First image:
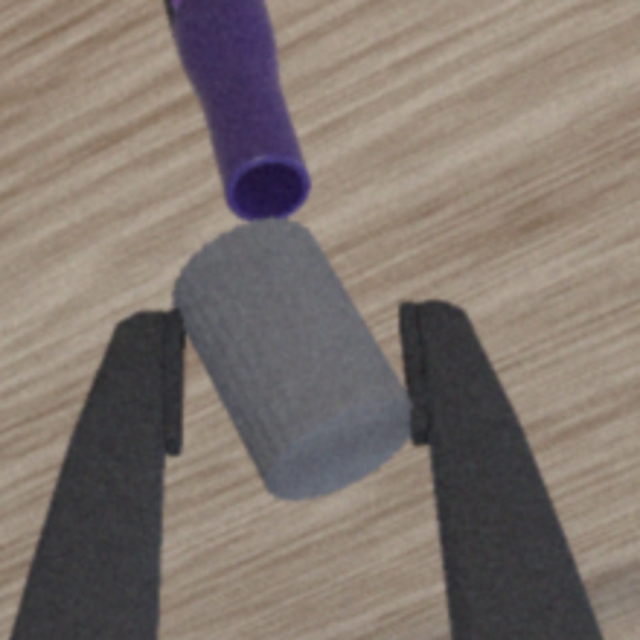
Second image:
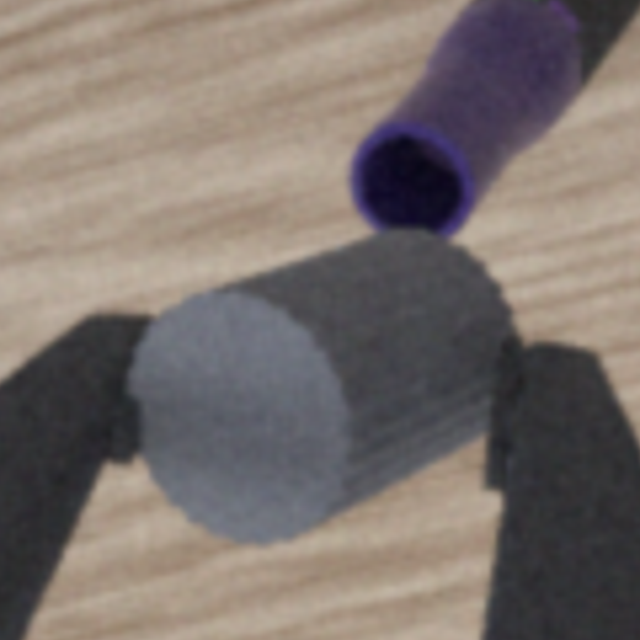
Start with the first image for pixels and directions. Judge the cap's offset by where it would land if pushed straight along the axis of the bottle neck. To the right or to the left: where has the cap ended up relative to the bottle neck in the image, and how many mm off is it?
To the left, 5.6 mm

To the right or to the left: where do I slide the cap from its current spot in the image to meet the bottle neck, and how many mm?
To the right, 5.6 mm

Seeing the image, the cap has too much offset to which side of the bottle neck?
The left

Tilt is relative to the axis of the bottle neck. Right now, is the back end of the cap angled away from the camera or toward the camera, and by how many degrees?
Away from the camera, 11 degrees

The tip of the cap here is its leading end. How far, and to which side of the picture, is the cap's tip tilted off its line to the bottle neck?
12° to the left

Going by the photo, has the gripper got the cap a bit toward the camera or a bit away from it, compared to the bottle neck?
A bit toward the camera, 6.4 mm.

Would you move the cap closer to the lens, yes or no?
No

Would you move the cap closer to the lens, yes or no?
No
